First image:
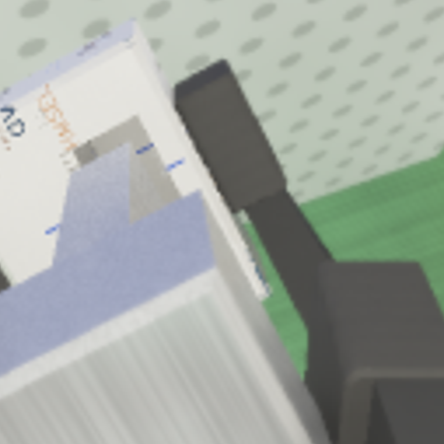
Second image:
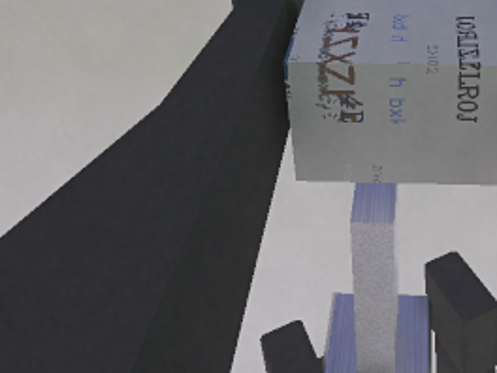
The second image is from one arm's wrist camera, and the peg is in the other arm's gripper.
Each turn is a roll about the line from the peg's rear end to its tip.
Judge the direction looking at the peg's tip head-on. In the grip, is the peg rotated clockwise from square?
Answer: yes

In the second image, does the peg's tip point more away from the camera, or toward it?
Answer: toward

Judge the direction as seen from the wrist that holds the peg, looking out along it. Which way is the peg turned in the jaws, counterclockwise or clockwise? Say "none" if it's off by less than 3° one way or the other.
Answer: counterclockwise

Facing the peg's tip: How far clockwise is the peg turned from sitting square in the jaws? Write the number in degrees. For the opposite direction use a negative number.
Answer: 29

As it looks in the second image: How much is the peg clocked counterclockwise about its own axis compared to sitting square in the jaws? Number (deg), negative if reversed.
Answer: -29
